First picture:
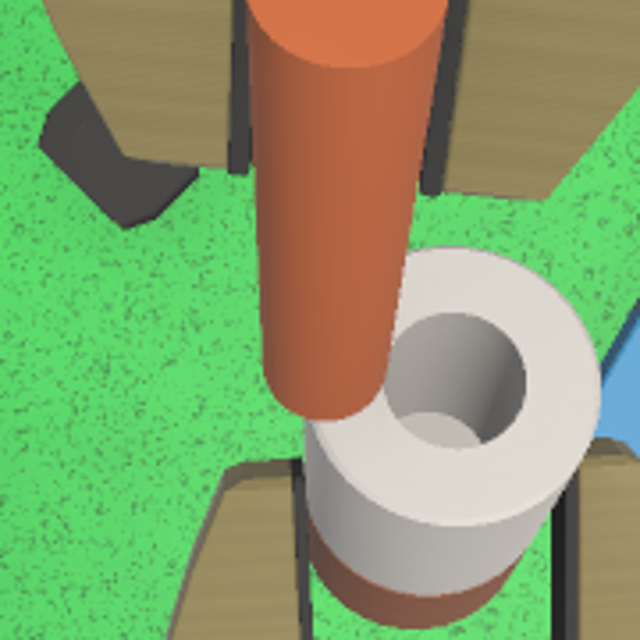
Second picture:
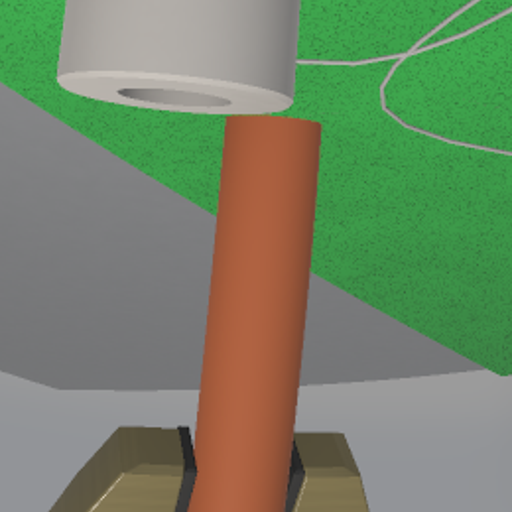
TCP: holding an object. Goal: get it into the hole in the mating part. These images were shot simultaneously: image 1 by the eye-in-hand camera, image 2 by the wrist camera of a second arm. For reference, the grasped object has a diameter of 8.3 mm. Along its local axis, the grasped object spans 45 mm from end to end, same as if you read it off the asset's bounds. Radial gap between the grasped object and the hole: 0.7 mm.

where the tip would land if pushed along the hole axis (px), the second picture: x=274, y=109
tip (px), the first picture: x=324, y=362
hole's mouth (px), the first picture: x=455, y=379
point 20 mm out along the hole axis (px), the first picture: x=490, y=258
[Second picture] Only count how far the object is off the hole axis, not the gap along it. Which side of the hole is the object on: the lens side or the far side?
the far side
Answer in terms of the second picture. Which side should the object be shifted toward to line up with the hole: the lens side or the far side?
the lens side
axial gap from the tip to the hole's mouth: 1 mm
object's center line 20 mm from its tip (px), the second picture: x=252, y=352
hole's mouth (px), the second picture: x=174, y=98
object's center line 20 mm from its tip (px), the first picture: x=332, y=235
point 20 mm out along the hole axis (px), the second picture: x=150, y=333
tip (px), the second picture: x=273, y=121
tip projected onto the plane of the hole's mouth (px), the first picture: x=324, y=367
